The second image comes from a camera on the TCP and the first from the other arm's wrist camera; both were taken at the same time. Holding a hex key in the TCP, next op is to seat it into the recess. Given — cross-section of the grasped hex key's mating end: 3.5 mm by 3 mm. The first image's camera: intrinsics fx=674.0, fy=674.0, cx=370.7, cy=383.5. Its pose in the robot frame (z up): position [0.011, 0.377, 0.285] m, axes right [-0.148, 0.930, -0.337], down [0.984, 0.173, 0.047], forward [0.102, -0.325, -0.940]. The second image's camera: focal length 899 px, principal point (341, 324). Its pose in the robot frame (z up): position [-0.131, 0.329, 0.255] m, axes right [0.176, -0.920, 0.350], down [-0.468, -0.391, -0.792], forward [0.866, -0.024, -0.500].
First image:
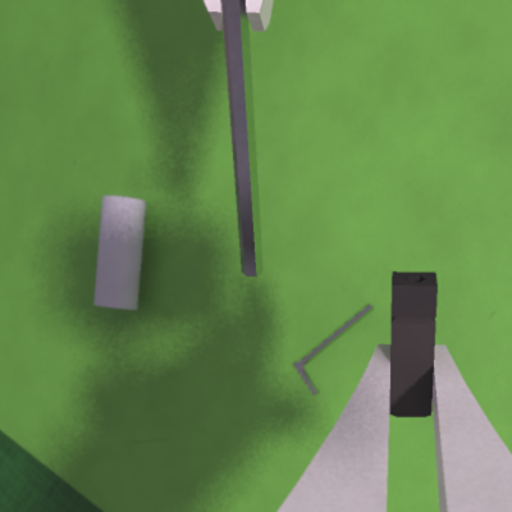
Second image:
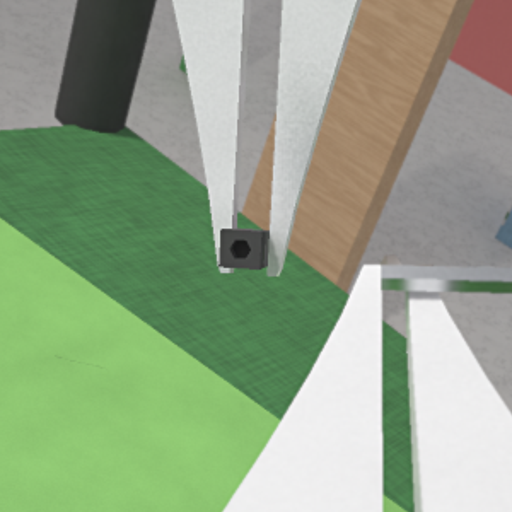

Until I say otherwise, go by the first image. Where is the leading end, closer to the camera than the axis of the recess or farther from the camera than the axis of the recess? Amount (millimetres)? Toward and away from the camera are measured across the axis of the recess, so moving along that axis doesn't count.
3.3 mm farther

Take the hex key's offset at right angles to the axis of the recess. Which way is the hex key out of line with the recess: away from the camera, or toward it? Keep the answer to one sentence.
It is out of line away from the camera.

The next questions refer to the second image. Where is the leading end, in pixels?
(390, 263)

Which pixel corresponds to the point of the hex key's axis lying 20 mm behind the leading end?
(391, 268)

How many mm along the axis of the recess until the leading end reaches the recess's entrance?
0.2 mm

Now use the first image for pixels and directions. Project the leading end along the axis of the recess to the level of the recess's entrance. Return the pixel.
(252, 274)

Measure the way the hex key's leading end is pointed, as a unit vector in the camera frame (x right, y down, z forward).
[-0.02, 0.88, 0.48]

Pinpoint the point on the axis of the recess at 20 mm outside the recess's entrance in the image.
(418, 144)

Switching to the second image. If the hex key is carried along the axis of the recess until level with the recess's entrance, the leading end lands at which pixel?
(390, 263)

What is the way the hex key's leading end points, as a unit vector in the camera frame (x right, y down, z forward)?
[0.04, -0.10, 0.99]

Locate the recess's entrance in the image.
(240, 249)

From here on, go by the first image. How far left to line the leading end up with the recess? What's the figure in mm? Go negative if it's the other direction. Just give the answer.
-25.4

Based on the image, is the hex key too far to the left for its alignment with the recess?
Yes

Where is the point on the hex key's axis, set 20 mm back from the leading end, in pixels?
(243, 141)

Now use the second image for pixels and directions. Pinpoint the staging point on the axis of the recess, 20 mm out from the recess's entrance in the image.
(222, 253)

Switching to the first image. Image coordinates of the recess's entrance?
(414, 278)

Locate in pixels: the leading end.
(252, 273)

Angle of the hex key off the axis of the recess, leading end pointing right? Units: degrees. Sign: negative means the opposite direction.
-1
